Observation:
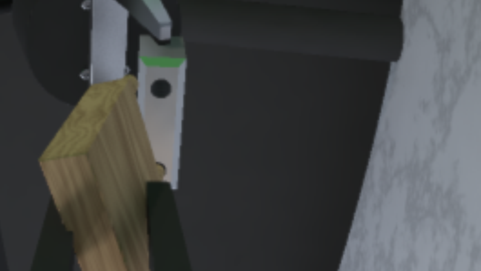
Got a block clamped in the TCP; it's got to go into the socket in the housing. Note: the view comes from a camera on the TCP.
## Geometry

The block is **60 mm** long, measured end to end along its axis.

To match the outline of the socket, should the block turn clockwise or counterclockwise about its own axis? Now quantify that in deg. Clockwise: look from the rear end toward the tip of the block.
clockwise, 18.0°
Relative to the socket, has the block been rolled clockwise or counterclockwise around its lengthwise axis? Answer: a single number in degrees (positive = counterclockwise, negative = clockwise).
18.0
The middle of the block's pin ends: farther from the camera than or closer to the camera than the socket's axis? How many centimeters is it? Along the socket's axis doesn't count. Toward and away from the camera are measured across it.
closer, 0.74 cm
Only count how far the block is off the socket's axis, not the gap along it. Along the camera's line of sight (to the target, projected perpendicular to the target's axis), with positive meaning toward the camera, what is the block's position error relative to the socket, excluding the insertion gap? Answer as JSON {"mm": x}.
{"mm": 7.4}
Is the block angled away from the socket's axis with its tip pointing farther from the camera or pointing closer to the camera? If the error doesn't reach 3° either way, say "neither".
neither
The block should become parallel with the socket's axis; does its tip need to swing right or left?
left
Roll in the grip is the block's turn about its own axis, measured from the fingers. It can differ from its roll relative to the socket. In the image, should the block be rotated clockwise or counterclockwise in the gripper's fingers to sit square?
clockwise
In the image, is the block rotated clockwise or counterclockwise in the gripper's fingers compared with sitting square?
counterclockwise
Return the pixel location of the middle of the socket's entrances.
(158, 131)
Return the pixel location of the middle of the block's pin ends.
(143, 128)
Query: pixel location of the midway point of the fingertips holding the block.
(112, 186)
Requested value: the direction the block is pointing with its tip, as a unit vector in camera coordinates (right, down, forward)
[0.22, -0.43, 0.88]
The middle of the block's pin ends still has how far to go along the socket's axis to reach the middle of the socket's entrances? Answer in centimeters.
1.27 cm
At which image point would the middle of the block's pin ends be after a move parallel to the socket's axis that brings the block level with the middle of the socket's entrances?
(144, 110)
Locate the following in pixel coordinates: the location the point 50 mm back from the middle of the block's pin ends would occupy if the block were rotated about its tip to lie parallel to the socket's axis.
(140, 223)
